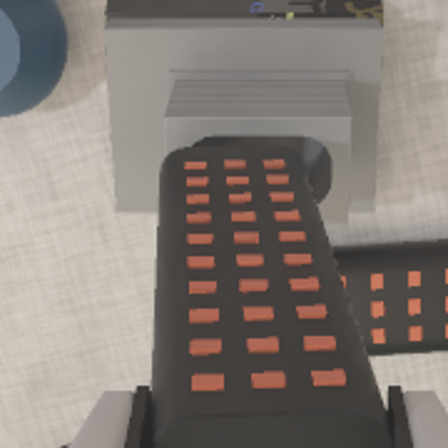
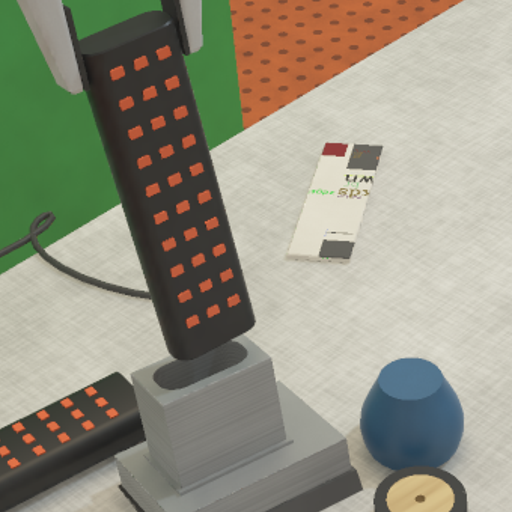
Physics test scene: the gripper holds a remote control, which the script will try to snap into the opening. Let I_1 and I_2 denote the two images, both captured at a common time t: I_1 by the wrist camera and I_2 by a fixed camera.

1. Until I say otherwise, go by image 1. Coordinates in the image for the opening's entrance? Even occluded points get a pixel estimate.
(258, 173)

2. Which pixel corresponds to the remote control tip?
(232, 179)

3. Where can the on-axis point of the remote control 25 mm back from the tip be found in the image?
(237, 212)

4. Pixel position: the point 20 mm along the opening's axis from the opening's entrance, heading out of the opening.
(257, 198)

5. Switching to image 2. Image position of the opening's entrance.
(200, 364)

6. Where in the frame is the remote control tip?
(212, 336)

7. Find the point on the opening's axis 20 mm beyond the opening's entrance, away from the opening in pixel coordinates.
(191, 323)

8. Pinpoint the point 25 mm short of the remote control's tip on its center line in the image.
(197, 285)

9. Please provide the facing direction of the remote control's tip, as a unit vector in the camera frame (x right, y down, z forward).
[0.18, 0.80, 0.57]

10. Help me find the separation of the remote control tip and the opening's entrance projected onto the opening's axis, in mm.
12.0 mm

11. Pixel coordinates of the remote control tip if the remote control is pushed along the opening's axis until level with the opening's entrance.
(217, 360)

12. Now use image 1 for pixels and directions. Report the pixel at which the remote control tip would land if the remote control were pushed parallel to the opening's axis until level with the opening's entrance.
(233, 164)

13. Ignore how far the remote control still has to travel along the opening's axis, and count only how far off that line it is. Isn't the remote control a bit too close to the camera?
Yes

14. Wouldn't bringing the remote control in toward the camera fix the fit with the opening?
No

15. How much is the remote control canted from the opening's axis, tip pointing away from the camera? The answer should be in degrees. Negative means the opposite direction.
0

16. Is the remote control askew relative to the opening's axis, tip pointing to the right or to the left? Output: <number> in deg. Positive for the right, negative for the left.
-4
